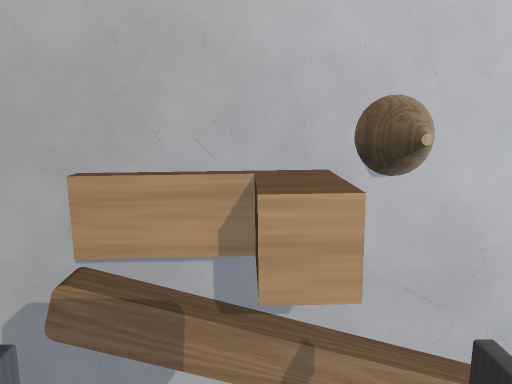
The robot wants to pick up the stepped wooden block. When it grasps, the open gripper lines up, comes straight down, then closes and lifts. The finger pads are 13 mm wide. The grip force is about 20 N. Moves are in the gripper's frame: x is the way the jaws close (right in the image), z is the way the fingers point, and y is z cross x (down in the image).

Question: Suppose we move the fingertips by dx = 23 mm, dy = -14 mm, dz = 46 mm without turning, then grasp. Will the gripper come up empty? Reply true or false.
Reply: true
